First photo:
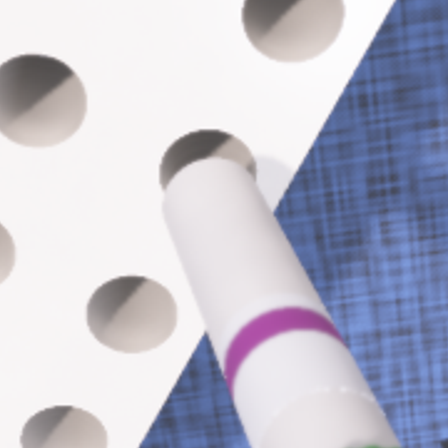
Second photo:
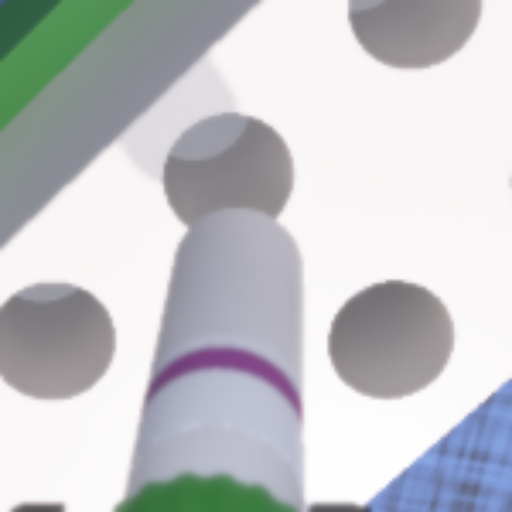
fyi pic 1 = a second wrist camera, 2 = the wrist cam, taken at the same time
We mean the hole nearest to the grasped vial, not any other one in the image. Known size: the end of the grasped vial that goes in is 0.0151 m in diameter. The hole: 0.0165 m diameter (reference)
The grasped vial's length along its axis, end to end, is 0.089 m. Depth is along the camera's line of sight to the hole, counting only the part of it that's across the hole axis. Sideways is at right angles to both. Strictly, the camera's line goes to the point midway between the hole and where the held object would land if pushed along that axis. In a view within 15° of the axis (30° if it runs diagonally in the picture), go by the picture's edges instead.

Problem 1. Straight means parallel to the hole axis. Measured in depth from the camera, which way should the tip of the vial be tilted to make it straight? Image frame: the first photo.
Toward the camera
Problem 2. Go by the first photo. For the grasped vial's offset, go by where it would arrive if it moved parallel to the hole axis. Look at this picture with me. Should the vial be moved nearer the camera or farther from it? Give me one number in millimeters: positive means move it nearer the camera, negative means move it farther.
-5 mm
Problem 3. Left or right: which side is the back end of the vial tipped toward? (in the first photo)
Right
